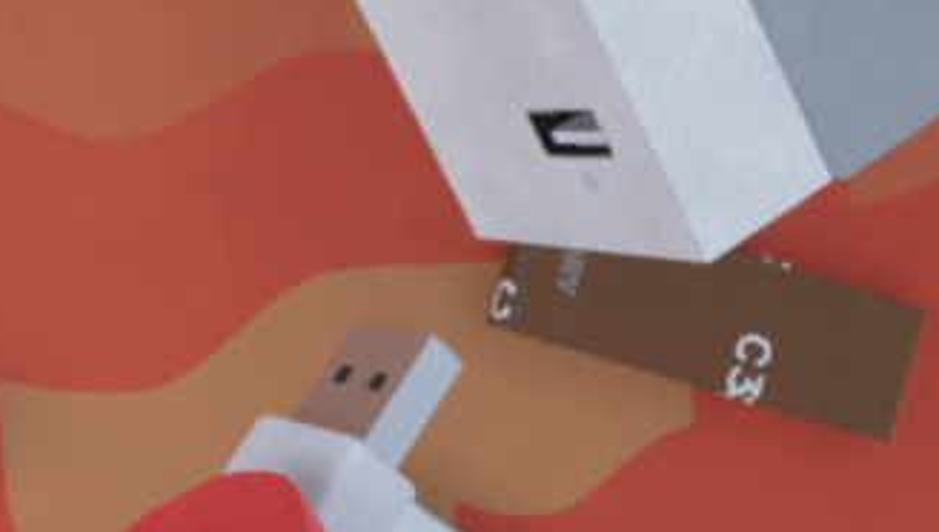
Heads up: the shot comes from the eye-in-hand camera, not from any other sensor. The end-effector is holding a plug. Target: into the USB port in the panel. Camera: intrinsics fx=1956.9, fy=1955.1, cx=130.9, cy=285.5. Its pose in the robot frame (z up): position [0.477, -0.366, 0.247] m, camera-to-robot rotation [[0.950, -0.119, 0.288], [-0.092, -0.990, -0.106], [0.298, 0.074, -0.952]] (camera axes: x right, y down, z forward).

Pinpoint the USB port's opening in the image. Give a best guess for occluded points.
(569, 133)
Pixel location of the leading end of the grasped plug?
(409, 341)
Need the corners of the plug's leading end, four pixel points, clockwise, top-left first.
(355, 320), (434, 333), (466, 363), (385, 348)
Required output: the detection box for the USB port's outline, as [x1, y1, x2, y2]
[526, 111, 613, 156]
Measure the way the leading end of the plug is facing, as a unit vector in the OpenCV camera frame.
[0.56, -0.80, 0.23]
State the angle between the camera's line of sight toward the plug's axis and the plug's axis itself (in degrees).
73
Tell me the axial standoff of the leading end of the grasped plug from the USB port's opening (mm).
27.0
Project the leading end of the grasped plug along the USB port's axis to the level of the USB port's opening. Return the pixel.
(640, 189)
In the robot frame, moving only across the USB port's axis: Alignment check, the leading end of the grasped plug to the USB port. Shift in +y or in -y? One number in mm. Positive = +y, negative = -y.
+5.5
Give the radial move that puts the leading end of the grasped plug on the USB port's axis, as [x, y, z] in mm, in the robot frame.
[-2.5, 5.5, -8.1]
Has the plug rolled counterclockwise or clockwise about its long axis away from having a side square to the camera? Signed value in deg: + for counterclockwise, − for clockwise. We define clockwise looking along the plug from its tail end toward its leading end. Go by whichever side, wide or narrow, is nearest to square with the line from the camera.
-34
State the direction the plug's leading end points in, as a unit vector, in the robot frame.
[0.69, 0.71, -0.11]
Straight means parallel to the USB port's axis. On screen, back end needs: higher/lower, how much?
Higher, 23°
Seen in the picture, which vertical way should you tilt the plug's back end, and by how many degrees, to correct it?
Up, 23°
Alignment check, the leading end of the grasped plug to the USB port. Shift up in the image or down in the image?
up
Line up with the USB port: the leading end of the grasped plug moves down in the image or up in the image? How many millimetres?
8.1 mm up
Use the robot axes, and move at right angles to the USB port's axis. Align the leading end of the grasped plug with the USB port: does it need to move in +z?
no
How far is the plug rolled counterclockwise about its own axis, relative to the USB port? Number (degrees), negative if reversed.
-8
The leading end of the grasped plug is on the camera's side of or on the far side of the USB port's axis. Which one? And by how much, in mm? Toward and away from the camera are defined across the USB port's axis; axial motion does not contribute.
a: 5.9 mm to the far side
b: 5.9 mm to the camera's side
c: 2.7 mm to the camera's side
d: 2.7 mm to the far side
b
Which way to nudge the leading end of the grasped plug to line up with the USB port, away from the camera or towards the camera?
away
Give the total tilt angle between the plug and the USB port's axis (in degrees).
23
